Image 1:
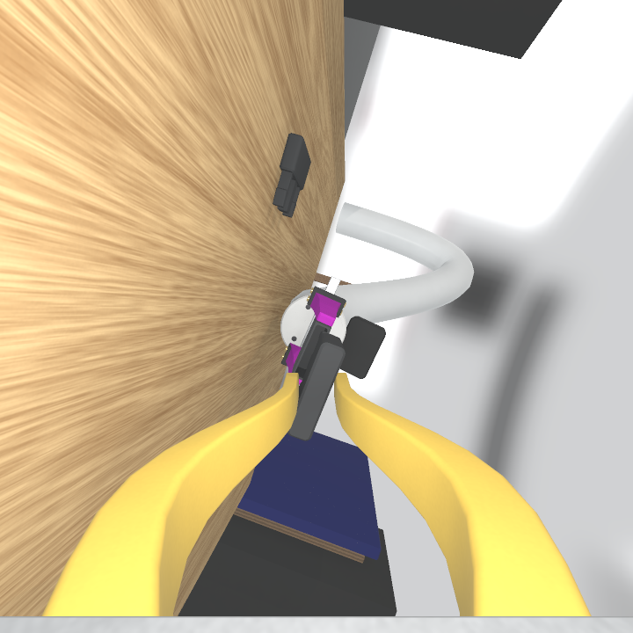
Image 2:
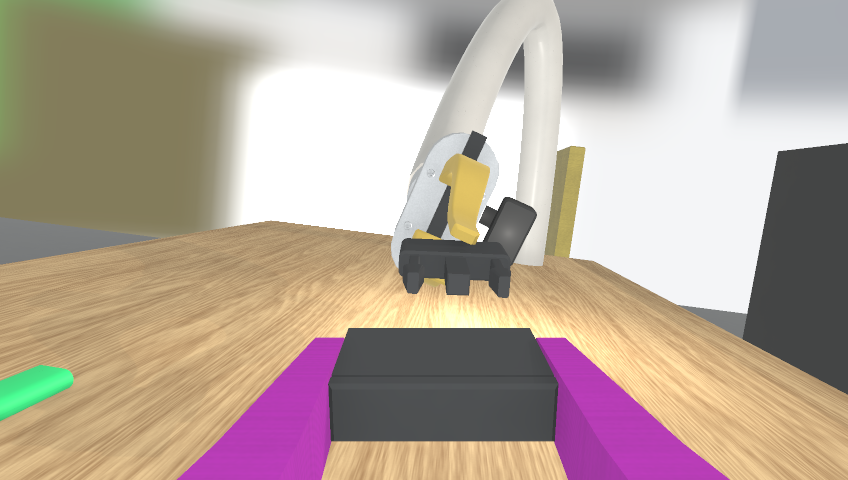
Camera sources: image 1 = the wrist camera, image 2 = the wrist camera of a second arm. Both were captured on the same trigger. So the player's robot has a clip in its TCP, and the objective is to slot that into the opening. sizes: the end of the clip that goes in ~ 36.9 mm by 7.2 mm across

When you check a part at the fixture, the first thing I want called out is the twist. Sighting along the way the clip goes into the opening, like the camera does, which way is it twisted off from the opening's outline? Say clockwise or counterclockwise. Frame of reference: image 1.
counterclockwise

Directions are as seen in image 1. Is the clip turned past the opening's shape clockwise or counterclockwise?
counterclockwise

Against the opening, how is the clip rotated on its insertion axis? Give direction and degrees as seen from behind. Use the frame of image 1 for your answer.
Anticlockwise 3°

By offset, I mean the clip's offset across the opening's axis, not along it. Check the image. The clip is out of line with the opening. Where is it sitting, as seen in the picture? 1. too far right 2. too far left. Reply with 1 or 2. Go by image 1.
1

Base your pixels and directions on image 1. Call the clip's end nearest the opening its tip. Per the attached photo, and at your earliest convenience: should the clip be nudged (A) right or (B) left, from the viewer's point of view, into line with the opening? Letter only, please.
B

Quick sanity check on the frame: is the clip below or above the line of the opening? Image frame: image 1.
Above

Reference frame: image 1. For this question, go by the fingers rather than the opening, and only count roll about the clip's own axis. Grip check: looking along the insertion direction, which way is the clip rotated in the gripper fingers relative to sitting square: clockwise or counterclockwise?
Clockwise

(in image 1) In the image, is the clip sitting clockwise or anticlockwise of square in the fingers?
clockwise

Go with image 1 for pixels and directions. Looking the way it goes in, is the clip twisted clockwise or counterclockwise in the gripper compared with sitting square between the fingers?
It's twisted clockwise in the gripper.
